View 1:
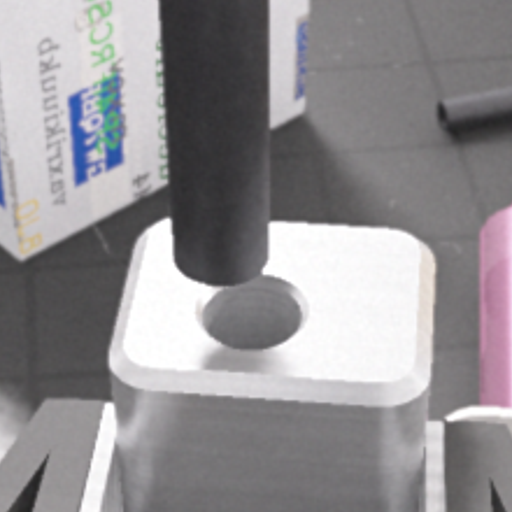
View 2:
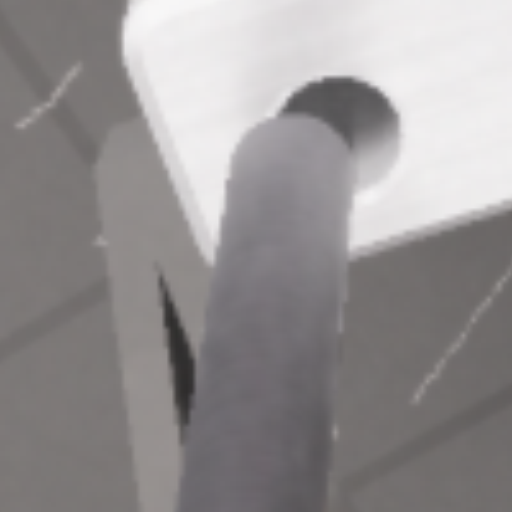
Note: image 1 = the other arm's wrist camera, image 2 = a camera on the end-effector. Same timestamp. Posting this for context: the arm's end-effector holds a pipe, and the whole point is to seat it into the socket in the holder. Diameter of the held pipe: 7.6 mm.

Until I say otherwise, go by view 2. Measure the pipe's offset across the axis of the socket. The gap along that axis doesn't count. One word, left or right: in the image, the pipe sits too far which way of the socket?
left
